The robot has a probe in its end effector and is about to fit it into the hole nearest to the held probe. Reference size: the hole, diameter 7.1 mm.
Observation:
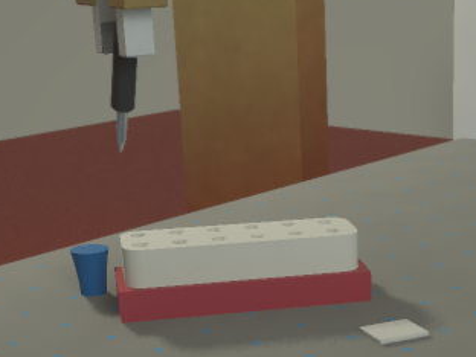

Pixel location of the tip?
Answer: [120, 151]

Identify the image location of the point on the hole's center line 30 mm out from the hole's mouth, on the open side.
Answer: [136, 193]

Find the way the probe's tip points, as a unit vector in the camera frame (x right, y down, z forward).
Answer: [-0.18, 0.78, 0.59]

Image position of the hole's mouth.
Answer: [140, 244]

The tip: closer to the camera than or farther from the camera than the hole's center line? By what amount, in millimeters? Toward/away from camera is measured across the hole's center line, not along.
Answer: Can't tell exactly from this view: somewhere between 0 mm and 15 mm farther. I'd look again from closer, or from another side.

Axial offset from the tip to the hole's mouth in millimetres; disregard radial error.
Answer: 54 mm

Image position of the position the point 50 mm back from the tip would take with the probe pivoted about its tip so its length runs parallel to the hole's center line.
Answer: [112, 61]

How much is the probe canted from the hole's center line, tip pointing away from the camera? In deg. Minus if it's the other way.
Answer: 18

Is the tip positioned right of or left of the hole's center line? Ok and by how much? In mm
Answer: left, 7 mm

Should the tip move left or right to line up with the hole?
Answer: right

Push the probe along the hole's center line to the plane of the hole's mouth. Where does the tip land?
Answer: [128, 243]
